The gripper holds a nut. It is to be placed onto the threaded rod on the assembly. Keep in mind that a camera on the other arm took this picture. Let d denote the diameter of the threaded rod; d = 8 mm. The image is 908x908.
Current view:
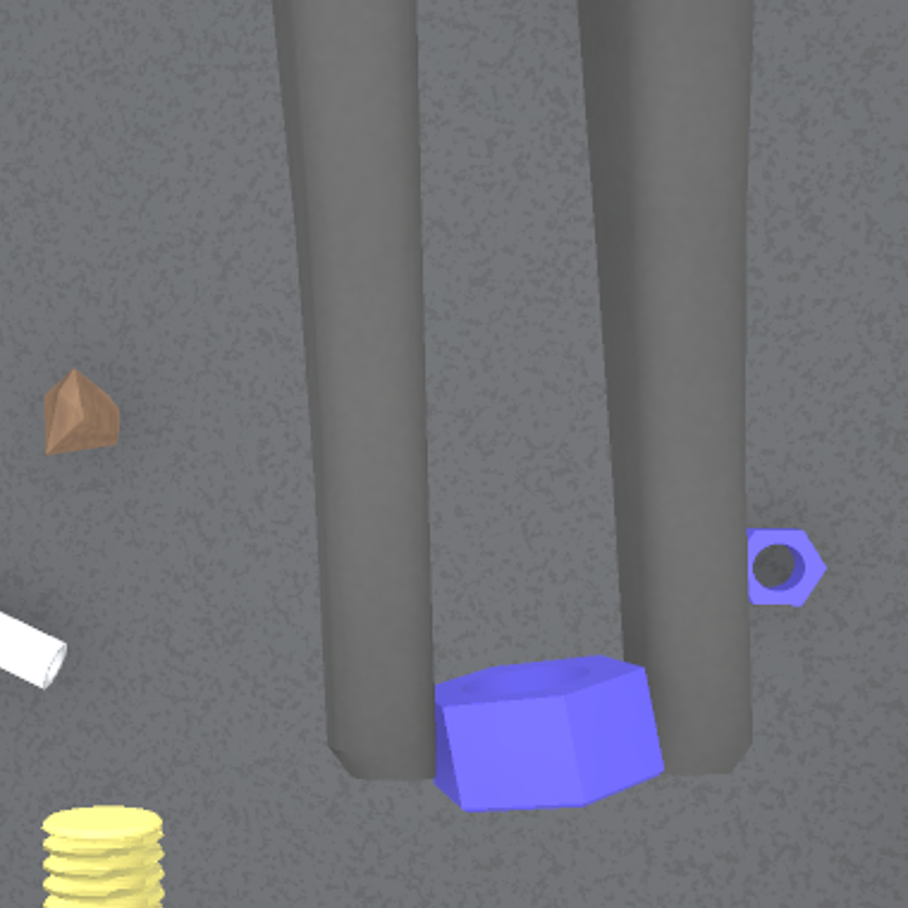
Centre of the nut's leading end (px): (544, 782)
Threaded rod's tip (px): (102, 818)
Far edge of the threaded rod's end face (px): (112, 805)
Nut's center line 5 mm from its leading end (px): (530, 706)
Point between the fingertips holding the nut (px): (536, 772)
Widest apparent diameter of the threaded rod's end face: 118 px
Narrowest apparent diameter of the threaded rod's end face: 25 px
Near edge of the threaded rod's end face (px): (91, 831)
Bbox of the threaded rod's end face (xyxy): [43, 805, 161, 831]
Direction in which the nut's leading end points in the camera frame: [0.19, 0.98, 0.00]
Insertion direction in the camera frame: [0.02, 1.00, -0.02]
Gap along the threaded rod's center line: 1.6 mm
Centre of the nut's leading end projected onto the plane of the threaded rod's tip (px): (545, 807)
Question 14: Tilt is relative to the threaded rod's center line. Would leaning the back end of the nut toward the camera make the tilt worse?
Yes
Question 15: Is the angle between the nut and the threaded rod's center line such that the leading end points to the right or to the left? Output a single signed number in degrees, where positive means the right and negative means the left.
10
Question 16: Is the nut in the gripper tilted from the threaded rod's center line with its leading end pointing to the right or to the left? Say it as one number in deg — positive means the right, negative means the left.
10
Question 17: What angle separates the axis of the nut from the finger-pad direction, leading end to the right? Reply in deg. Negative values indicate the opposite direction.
10
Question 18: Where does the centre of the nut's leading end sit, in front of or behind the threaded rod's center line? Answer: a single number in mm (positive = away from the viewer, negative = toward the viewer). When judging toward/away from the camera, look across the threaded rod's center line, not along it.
4.9
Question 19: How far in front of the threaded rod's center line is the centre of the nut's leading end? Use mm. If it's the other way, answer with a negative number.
-4.9
